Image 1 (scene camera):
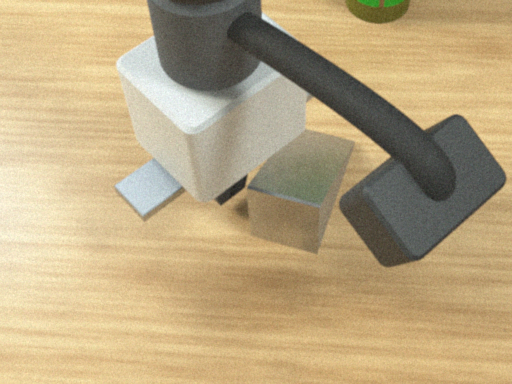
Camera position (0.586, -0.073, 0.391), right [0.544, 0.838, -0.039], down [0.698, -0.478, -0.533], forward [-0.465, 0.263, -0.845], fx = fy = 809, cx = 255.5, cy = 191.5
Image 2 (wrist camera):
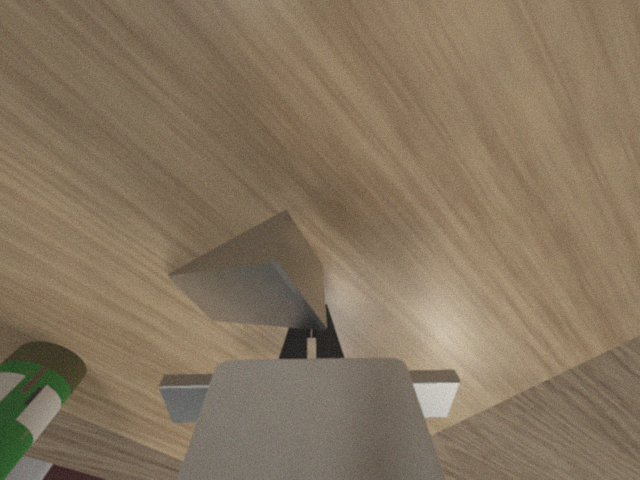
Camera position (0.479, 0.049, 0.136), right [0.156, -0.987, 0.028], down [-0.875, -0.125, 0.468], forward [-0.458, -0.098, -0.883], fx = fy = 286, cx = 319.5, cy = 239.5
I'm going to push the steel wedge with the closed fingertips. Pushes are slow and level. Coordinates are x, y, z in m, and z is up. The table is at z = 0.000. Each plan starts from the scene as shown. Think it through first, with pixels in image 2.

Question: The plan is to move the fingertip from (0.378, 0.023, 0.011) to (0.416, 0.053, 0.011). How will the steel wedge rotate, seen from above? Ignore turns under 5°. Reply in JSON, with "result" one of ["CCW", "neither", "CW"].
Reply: Center of mass: (258, 277)
Path: (331, 299) to (284, 230)
Looking along the push, its line passes 0.023 m right of the center of mass.
Pushing on the right turns it counterclockwise.
Answer: {"result": "CCW"}

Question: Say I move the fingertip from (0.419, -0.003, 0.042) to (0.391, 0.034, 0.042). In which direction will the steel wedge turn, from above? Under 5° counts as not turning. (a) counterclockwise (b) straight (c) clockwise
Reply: Center of mass: (258, 277)
Path: (418, 275) to (317, 320)
Looking along the push, its line passes 0.019 m left of the center of mass.
Pushing on the left turns it clockwise.
Answer: c

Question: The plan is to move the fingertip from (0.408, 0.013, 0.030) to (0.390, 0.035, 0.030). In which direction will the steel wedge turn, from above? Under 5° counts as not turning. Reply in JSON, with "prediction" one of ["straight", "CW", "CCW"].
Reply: Center of mass: (258, 277)
Path: (369, 277) to (313, 302)
Looking along the push, its line passes 0.018 m left of the center of mass.
Pushing on the left turns it clockwise.
Answer: {"prediction": "CW"}

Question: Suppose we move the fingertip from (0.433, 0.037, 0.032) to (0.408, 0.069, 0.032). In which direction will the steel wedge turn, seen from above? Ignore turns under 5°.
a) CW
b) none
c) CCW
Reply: Center of mass: (258, 277)
Path: (323, 222) to (241, 265)
Looking along the push, its line passes 0.016 m right of the center of mass.
Pushing on the right turns it counterclockwise.
Answer: c

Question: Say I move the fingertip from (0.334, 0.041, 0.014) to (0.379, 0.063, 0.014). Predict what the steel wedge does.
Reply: Center of mass: (258, 277)
Path: (290, 355) to (257, 294)
Looking along the push, its line passes 0.006 m left of the center of mass.
Pushing on the left turns it clockwise.
Answer: It slides, and turns clockwise by about 20° (seen from above).
